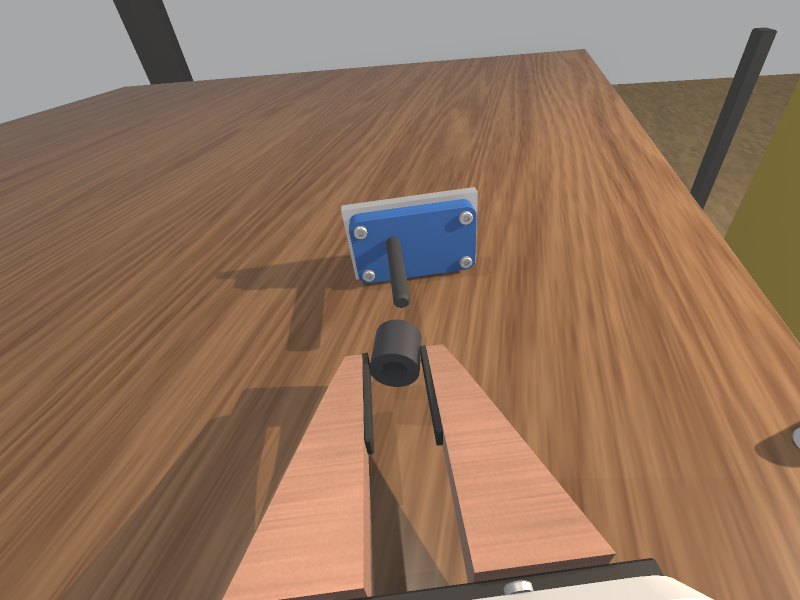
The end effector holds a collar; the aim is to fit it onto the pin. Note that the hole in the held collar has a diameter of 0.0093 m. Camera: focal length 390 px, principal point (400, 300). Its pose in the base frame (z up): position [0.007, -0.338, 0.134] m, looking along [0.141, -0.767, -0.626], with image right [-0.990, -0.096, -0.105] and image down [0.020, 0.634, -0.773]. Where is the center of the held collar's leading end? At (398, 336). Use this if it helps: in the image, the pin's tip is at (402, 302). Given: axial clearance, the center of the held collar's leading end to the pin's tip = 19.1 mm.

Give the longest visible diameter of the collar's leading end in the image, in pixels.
46 px
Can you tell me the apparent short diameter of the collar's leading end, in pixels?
33 px
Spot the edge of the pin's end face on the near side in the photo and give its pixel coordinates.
(401, 298)
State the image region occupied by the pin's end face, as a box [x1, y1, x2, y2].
[396, 298, 408, 307]
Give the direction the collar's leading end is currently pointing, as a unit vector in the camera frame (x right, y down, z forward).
[0.09, -0.63, 0.77]
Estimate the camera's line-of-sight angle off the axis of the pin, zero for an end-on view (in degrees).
39.2°
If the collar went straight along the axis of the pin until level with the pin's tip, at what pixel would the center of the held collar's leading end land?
(394, 303)
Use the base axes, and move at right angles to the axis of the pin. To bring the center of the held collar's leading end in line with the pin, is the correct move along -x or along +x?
-x
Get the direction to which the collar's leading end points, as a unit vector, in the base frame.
[0.01, -1.00, 0.00]
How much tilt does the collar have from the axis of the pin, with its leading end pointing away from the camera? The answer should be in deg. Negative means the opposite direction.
0.0
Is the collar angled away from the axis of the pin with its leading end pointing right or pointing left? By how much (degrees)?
Right, 10.4°
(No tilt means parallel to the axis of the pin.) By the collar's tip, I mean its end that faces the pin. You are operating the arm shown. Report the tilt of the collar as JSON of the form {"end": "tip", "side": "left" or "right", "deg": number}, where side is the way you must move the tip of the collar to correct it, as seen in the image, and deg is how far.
{"end": "tip", "side": "left", "deg": 10.4}
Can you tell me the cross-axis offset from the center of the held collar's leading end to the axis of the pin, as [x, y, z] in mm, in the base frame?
[-3.1, -0.6, -0.2]
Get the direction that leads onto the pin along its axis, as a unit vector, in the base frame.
[0.19, -0.98, 0.00]
